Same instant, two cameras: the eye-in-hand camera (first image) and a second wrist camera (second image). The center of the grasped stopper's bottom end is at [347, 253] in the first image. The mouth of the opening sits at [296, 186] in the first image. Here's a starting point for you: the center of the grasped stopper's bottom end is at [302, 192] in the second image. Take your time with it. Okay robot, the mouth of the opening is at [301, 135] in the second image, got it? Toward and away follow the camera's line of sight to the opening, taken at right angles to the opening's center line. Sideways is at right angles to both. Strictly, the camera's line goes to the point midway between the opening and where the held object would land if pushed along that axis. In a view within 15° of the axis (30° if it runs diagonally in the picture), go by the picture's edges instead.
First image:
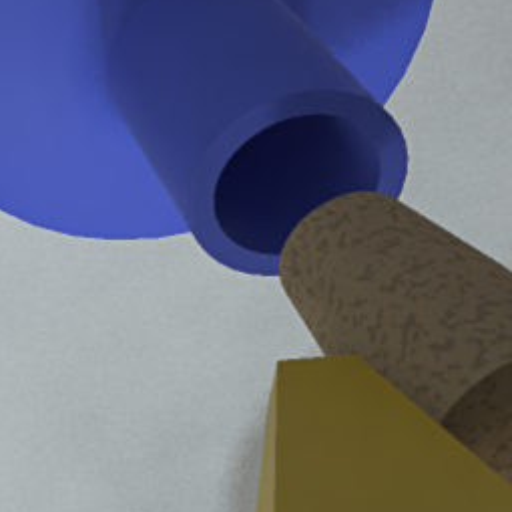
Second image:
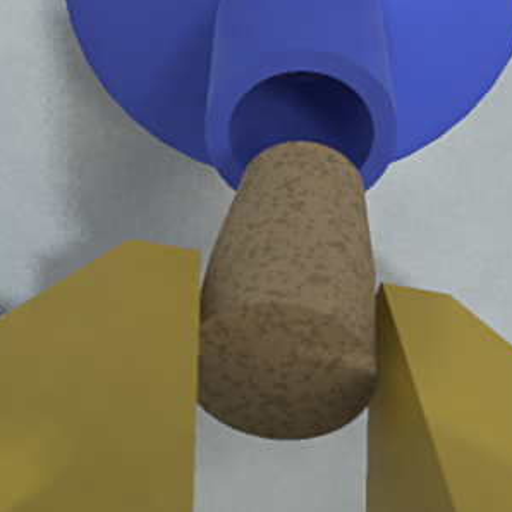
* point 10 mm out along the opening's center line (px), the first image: [343, 248]
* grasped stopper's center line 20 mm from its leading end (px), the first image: [491, 396]
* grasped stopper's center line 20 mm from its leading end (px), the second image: [283, 333]
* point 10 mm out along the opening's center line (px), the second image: [302, 189]
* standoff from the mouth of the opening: 10.7 mm
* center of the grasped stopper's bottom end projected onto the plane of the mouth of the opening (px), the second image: [301, 134]
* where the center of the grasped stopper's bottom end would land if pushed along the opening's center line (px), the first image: [296, 187]

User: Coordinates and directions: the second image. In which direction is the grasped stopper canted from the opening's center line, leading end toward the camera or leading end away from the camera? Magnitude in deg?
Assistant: toward, 2°

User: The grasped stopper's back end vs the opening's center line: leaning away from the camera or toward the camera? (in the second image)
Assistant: away

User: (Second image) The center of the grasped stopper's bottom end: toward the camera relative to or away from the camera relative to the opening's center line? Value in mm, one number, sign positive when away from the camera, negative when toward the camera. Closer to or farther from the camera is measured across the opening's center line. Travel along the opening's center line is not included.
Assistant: 0.0

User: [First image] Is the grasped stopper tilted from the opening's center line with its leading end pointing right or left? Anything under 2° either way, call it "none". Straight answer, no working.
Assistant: left

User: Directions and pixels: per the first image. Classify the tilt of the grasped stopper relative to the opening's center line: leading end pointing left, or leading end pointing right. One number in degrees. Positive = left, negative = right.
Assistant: +5
